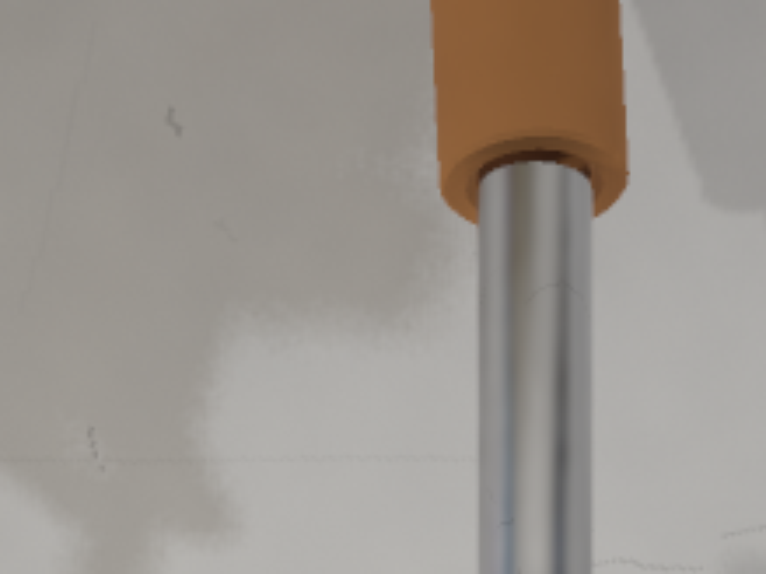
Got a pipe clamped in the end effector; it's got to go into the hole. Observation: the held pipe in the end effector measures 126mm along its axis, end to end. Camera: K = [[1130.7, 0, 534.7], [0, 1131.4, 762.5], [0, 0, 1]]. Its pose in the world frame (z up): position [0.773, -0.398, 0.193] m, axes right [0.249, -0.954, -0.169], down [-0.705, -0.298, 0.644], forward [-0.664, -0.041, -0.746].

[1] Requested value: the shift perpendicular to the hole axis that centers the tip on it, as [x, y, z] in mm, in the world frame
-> [-2.9, -0.3, -3.1]
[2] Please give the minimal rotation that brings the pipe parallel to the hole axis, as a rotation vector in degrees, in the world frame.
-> [1, 2, 2]
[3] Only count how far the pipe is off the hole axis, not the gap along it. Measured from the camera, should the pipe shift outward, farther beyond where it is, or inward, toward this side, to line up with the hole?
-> Outward
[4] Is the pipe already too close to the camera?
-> Yes
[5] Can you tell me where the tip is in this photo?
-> (535, 191)
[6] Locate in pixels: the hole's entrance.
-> (534, 188)
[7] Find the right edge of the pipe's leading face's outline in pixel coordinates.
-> (592, 191)
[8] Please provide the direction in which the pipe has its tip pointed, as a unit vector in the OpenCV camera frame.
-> [0.00, -1.00, 0.00]
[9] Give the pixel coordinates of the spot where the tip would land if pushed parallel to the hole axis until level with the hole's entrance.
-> (533, 160)
